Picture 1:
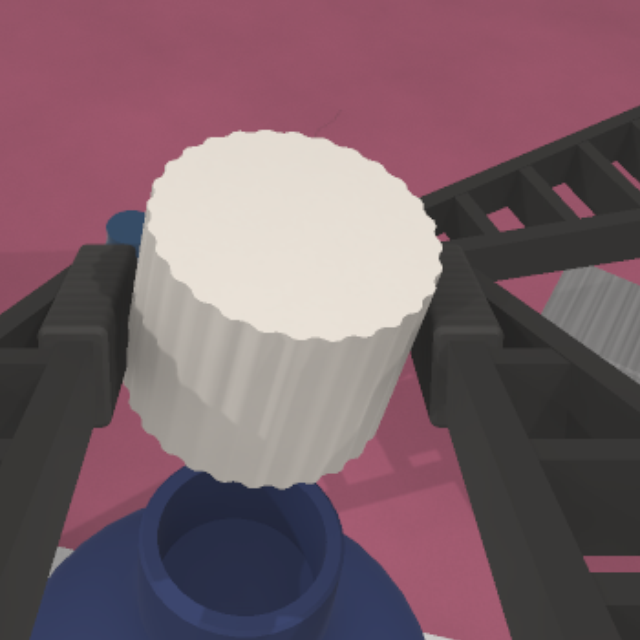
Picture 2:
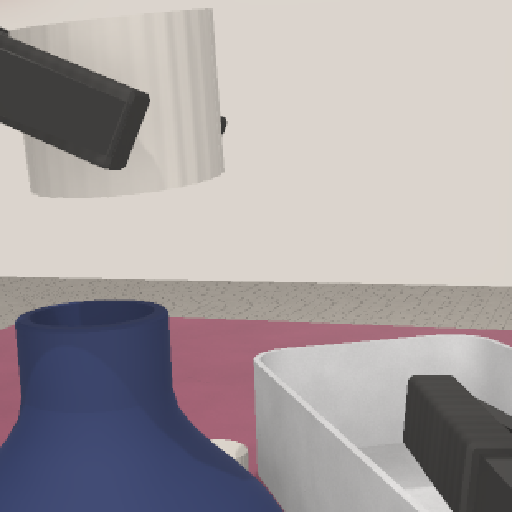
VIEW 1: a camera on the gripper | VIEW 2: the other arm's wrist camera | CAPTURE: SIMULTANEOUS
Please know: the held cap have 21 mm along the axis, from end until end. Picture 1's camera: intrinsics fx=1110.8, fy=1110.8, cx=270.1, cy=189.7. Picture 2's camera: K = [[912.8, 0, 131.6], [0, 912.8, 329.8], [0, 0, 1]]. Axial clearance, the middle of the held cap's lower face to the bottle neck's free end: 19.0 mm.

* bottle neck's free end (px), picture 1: (242, 535)
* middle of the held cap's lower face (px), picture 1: (254, 374)
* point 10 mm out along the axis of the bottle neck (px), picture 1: (249, 482)
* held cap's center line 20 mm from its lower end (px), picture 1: (294, 234)
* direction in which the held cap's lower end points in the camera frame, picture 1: [-0.19, 0.74, 0.65]
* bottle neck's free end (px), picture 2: (91, 313)
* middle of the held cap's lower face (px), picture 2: (127, 179)
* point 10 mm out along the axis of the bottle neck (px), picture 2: (86, 245)
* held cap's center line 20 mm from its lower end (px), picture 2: (111, 29)
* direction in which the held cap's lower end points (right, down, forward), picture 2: [0.10, 0.95, 0.30]
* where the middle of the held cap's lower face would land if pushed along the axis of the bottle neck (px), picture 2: (135, 313)
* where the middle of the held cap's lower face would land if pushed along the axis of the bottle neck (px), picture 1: (241, 482)
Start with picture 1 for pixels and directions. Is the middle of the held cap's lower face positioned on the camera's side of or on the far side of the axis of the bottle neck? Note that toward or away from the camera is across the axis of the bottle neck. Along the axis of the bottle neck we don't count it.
far side
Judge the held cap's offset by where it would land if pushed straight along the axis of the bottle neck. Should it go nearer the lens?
Yes
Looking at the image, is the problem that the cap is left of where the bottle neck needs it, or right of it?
It's left of it.
